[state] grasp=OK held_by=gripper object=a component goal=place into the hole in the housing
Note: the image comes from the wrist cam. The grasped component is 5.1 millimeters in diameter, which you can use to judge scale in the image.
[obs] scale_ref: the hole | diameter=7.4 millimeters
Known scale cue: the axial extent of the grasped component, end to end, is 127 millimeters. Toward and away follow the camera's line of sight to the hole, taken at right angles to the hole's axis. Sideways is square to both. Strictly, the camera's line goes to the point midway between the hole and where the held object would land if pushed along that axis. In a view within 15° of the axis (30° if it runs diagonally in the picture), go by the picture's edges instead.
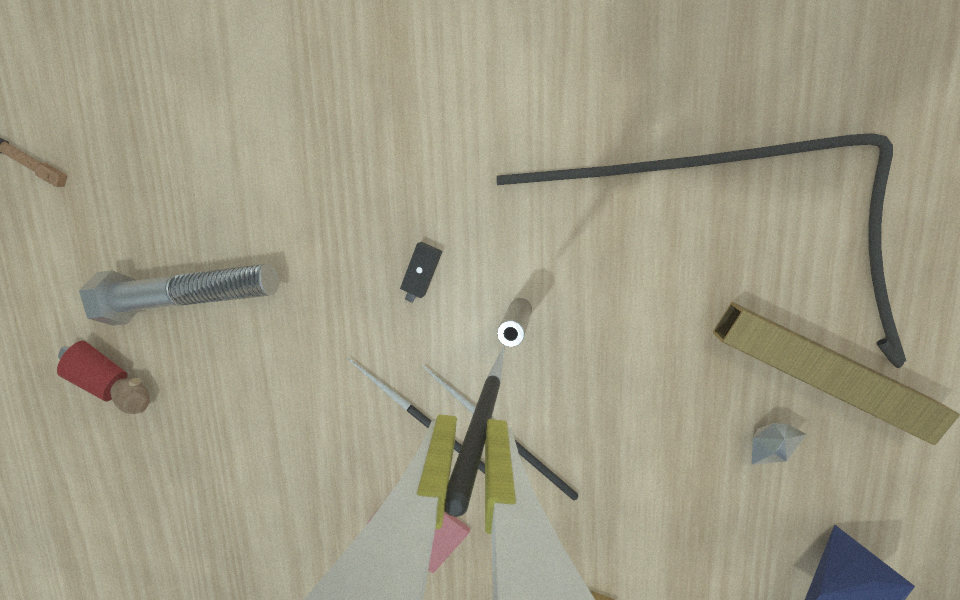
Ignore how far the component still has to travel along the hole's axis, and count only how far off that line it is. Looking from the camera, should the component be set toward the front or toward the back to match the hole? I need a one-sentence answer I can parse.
It should be set toward the back.
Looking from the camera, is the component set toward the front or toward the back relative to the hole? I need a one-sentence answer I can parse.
It is set toward the front.
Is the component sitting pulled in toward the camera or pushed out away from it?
Pulled in toward the camera, 2.4 mm.
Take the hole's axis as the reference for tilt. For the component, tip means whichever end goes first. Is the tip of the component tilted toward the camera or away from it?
away
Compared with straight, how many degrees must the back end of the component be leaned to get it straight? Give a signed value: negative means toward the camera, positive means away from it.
+5°
